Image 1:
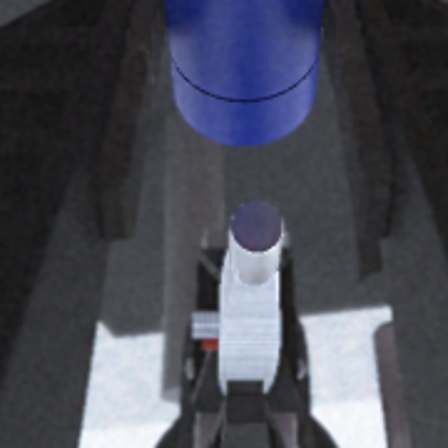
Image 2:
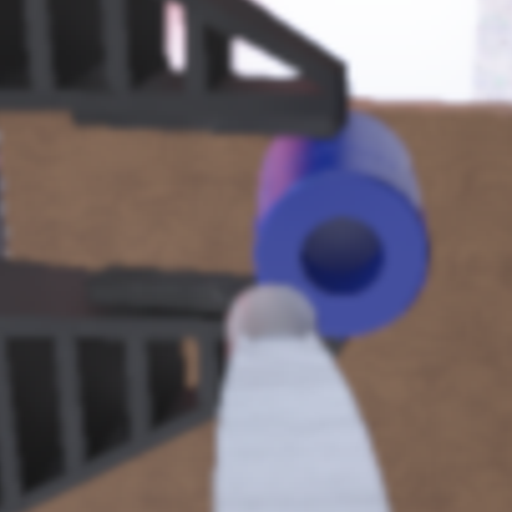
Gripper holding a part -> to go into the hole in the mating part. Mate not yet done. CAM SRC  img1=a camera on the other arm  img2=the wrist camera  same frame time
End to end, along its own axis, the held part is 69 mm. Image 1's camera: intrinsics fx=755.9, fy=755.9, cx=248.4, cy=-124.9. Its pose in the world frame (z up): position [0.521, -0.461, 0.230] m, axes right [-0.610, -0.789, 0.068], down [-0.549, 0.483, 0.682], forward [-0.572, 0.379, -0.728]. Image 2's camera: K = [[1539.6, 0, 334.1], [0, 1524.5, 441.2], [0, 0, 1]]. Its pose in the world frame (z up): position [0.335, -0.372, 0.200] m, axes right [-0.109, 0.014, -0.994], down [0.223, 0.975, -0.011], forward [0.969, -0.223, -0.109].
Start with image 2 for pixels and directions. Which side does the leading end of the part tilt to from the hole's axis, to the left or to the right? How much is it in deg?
Left, 4°

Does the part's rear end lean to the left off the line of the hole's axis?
No

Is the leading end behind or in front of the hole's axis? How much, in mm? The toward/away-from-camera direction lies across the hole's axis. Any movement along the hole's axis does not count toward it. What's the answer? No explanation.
In front, 1 mm

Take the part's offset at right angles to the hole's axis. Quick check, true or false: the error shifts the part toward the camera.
True

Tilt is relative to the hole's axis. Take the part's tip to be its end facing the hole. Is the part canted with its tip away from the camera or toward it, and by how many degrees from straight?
Tip toward the camera, 2°

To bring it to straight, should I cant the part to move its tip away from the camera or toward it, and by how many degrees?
Tip away from the camera, 2°
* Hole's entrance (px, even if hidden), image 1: [244, 84]
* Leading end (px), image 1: [256, 225]
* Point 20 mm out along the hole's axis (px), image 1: [245, 180]
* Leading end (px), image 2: [272, 323]
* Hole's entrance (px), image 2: [342, 257]
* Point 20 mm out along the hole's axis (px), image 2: [348, 339]
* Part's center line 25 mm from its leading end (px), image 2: [290, 477]
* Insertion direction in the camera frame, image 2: [-0.02, -0.42, 0.91]
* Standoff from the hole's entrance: 20 mm
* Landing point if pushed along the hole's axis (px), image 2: [276, 242]
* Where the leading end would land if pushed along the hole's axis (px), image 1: [258, 130]

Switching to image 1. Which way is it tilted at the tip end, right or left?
right

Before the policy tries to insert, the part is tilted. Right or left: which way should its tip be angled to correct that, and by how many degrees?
Left, 2 degrees
